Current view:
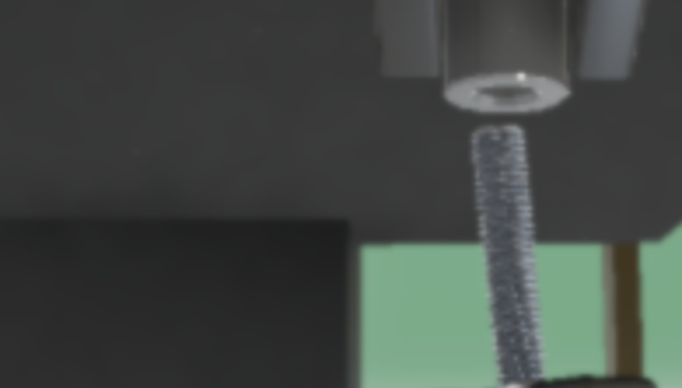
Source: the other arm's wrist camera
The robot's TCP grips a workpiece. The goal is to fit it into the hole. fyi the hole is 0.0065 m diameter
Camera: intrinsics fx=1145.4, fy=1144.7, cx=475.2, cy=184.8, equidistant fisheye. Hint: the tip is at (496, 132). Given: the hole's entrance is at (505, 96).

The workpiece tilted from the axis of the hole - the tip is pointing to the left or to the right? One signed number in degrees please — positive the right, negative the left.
-5

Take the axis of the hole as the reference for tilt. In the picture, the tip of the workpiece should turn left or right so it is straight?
right

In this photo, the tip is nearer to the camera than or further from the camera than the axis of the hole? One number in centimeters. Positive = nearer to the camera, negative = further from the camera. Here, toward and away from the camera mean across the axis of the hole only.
0.20

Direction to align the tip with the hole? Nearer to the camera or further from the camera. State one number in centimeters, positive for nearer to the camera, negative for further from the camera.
-0.20

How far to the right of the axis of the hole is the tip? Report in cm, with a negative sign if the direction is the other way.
-0.10

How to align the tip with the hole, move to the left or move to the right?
right
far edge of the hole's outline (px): (505, 104)
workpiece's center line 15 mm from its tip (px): (509, 263)
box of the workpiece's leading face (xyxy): [471, 124, 522, 139]
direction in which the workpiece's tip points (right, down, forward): [-0.09, -0.97, 0.23]
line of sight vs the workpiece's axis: 74°

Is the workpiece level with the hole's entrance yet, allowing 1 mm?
no
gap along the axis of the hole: 0.48 cm
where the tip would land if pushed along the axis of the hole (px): (496, 91)
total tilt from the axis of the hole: 5°
